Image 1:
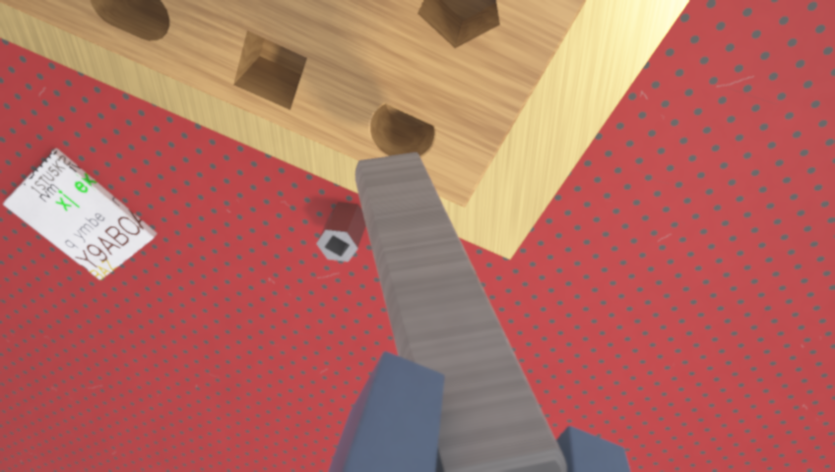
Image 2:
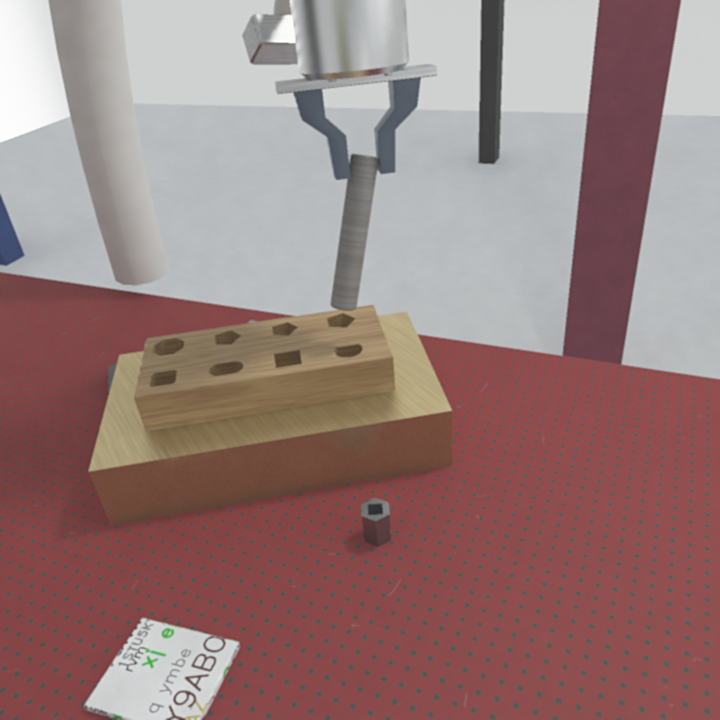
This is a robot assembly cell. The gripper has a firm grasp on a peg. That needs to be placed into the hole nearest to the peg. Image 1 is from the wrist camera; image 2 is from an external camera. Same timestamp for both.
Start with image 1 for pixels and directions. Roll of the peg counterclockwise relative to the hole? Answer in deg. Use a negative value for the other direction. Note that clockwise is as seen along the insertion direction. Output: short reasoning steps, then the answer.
Across its leading end, its midline runs from (358, 177) to (419, 168)
Matched to the hole, that would run from (360, 164) to (417, 181)
So it's rolled about 27° counterclockwise
=> 27
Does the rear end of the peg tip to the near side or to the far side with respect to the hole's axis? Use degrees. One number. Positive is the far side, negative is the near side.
-12
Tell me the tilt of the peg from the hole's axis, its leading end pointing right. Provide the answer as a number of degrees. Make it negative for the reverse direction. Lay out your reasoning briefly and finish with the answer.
Leading end at (389, 172)
50 mm back along its center line: (424, 272)
If it were straight, that would be at (346, 292)
The difference has a component of 65.6 px right
At about 4.7 px/mm, that's 65.6 / 4.7 = 14.0 mm
Its rear end leans asin(14.0 / 50) = 16° that way, so its leading end points left
=> -16
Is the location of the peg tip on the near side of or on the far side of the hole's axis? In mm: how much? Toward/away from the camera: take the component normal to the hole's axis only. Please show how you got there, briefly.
Image 1: leading end at (389, 172), hole at (401, 131)
Image 2: leading end at (343, 307), hole at (348, 349)
Let g be the gap along the axis, d the offset away from image 1's camera, and s the offset to the right in image 1
s ≈ 0.6 mm
In image 1 it looks 11.7 mm out along the axis: 0.49 g + 0.87 d = 11.7
In image 2 it looks 30.3 mm out along the axis: 0.84 g - 0.53 d + 0.09 s = 30.3
Solving: g = 32.8 mm, d = -5.0 mm
=> Near side, 5.0 mm
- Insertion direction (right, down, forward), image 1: [0.15, -0.60, 0.79]
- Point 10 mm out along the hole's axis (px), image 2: (346, 338)
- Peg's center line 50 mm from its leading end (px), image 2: (353, 238)
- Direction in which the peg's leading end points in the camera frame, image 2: [-0.15, 0.94, 0.31]
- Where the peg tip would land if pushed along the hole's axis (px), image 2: (347, 346)
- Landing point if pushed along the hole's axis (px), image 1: (408, 119)
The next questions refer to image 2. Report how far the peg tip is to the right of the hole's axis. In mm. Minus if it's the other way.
-0.2
